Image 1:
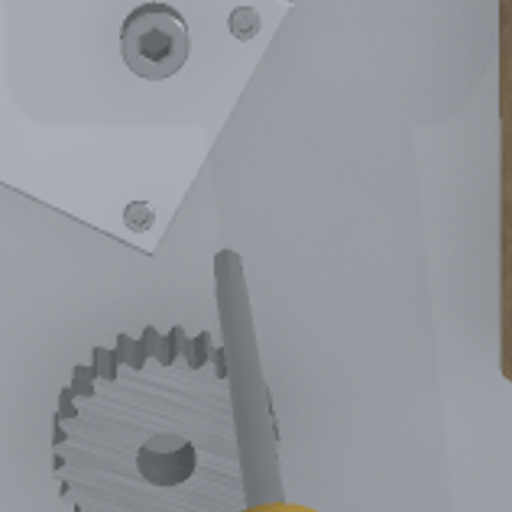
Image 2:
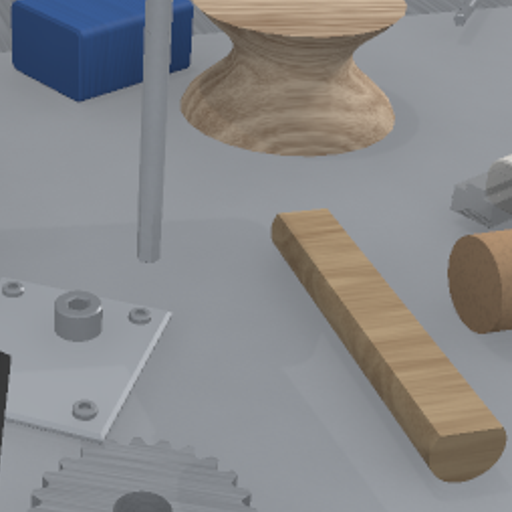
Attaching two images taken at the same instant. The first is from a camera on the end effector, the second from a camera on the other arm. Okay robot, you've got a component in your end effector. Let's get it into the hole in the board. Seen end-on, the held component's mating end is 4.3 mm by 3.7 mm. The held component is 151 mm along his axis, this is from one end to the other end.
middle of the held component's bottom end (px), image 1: (226, 261)
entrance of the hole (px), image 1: (155, 47)
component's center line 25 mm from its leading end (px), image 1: (238, 333)
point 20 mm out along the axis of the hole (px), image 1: (159, 86)
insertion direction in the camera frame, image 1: [0.00, -0.46, 0.89]
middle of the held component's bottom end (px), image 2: (148, 258)
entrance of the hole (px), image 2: (78, 302)
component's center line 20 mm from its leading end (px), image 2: (152, 156)
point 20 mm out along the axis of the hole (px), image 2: (78, 216)
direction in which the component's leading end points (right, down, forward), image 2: [-0.01, 0.86, 0.52]
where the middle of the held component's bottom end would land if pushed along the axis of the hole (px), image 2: (143, 369)
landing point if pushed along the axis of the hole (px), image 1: (217, 203)

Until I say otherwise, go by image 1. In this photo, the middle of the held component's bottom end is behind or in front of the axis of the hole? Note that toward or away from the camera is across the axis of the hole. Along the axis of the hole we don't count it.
behind

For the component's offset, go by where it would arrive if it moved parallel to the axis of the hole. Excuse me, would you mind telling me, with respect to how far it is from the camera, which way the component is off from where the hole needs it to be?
Too far from the camera

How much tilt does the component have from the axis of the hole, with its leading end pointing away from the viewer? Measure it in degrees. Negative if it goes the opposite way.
-0.3

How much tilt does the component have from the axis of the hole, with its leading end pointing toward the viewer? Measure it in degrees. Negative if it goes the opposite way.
0.3
